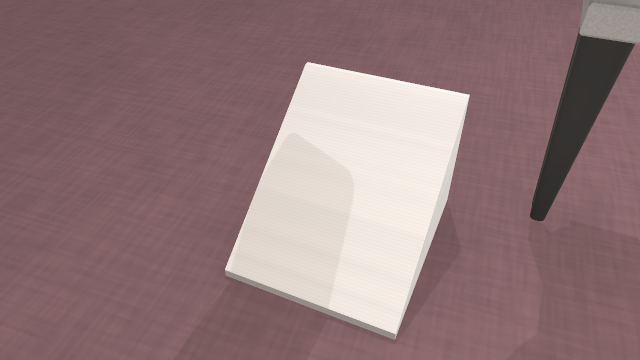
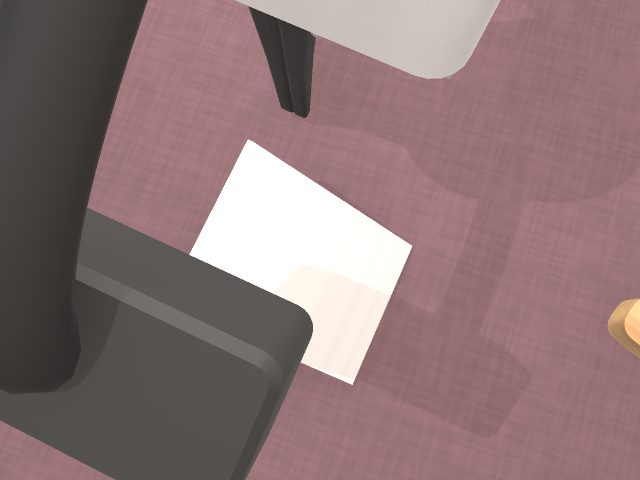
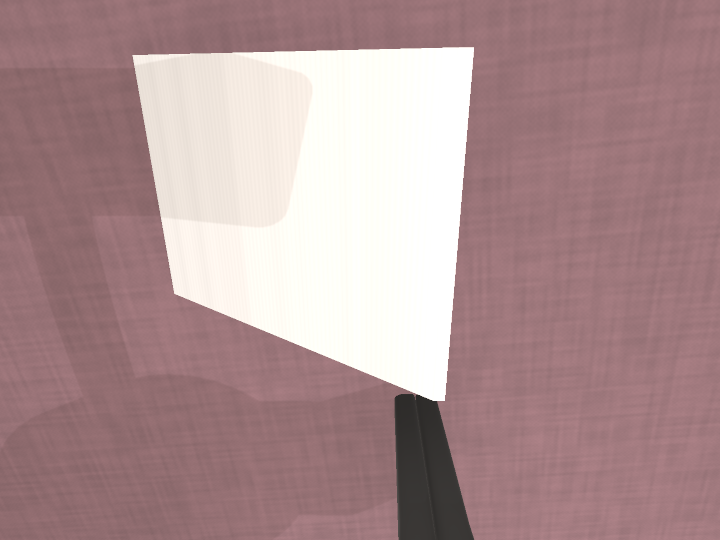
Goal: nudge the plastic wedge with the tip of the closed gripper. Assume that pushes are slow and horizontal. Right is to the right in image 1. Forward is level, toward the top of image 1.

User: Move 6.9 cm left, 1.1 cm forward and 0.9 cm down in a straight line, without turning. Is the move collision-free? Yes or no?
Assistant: No
